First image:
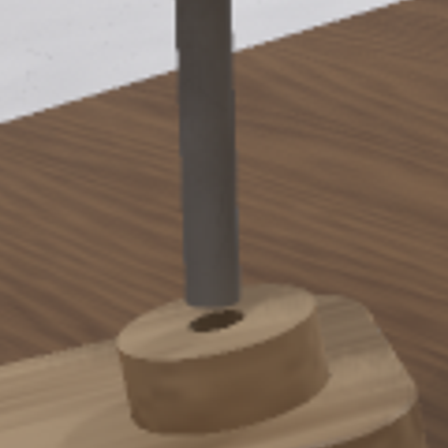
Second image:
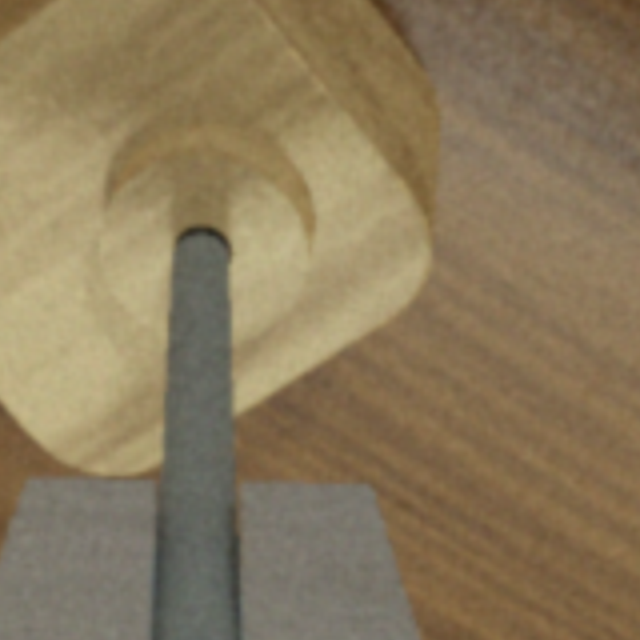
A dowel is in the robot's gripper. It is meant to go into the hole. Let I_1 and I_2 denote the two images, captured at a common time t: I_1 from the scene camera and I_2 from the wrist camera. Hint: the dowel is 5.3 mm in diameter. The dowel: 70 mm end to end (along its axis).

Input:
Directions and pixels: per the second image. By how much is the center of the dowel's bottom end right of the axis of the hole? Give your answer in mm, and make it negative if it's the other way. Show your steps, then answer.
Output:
Tip at (200, 261), hole at (203, 252)
Gap along the axis ≈ 2.1 mm
Pushed straight in, it lands at (203, 251)
Its miss has a component of 0.2 px right
Scale that way ≈ 10.93 px/mm
Offset = 0.2 / 10.93 = 0.0 mm
So: 0.0
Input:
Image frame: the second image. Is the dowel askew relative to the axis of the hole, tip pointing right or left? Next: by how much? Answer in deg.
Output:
5° left
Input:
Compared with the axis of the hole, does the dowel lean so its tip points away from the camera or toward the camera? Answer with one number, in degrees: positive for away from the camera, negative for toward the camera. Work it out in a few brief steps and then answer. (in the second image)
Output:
If it were straight, the dowel would be seen about 27° from end-on
It's seen about 21° from end-on
Its tail end leans 27 - 21 = 6° toward the camera, so its tip points away from the camera
So: 6
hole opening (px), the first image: (216, 321)
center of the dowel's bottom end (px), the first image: (213, 300)
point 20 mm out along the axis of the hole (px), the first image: (176, 122)
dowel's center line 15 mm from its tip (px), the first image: (207, 148)
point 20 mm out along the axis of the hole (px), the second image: (173, 356)
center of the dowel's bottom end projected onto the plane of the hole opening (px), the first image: (217, 320)
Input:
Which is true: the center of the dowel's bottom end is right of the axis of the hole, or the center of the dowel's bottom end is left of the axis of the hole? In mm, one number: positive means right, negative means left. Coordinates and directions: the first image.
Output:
0.1
